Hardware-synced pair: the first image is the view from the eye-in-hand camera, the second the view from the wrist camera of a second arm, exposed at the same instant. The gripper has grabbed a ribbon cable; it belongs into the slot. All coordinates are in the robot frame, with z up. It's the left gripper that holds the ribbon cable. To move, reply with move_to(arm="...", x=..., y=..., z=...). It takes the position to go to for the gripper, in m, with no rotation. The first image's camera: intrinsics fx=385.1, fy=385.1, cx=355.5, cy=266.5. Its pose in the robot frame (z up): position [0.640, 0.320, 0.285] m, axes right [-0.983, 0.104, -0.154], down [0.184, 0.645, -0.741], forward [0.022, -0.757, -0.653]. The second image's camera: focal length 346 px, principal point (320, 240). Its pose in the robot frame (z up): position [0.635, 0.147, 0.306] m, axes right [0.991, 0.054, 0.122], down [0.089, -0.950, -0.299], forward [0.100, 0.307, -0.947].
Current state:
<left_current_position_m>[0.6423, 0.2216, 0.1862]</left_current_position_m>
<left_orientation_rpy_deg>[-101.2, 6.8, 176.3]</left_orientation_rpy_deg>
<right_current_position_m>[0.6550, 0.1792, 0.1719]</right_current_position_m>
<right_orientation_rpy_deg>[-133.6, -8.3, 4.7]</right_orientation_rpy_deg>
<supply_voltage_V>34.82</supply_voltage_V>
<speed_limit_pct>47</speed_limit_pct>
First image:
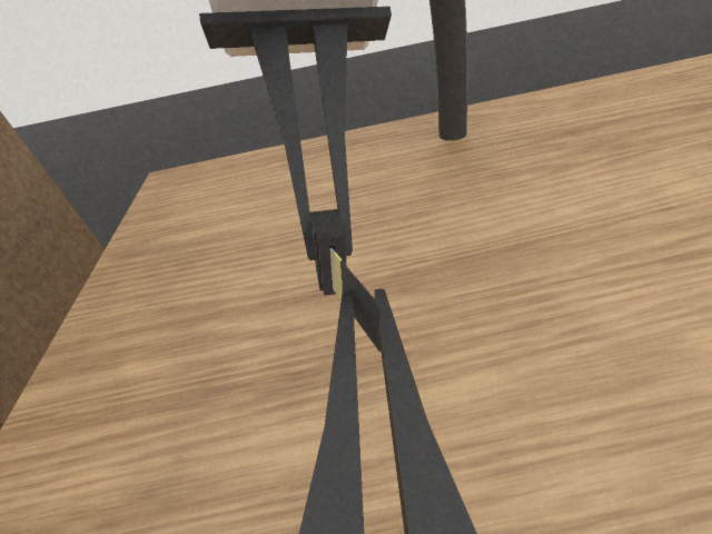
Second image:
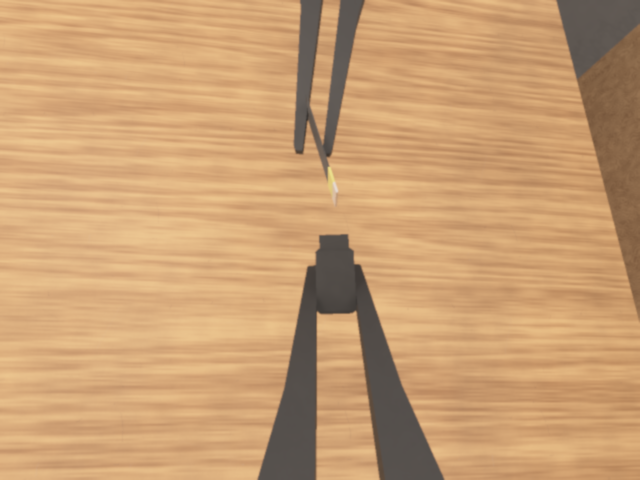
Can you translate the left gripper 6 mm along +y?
move_to(arm="left", x=0.6423, y=0.2276, z=0.1862)
